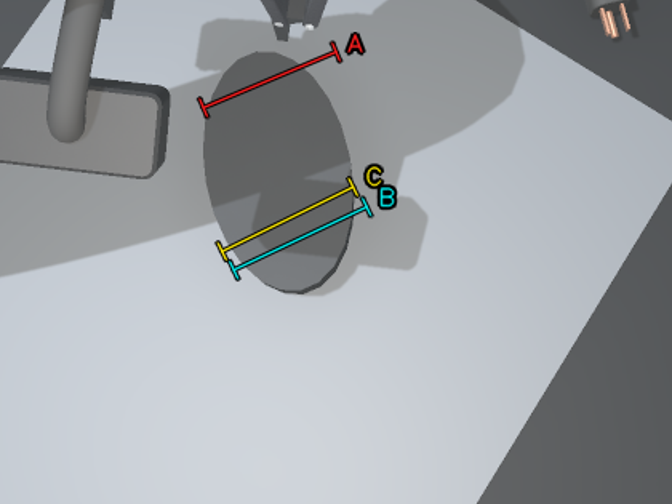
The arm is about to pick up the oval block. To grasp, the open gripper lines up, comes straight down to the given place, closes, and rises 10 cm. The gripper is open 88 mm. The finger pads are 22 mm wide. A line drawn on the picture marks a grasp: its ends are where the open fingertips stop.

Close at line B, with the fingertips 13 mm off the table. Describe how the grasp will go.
It's held firmly, and lifts cleanly.
